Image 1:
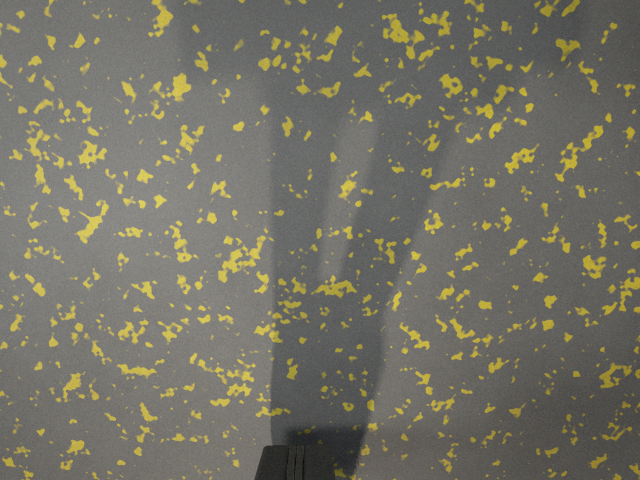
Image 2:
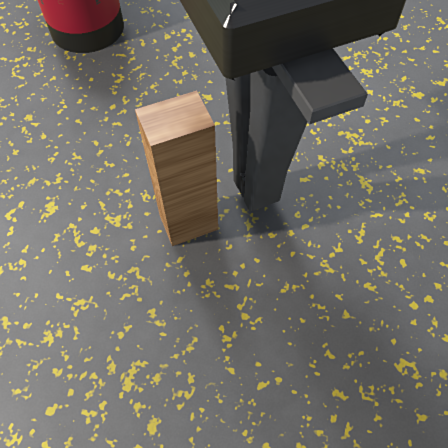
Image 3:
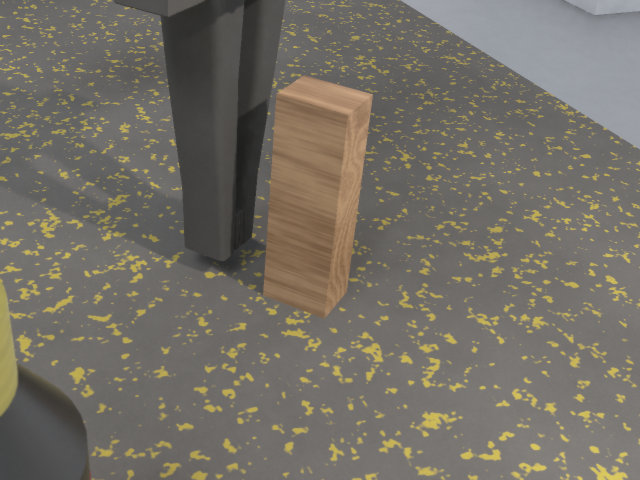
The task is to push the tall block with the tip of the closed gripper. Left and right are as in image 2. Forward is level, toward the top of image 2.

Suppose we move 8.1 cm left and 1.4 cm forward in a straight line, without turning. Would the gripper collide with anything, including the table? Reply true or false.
true
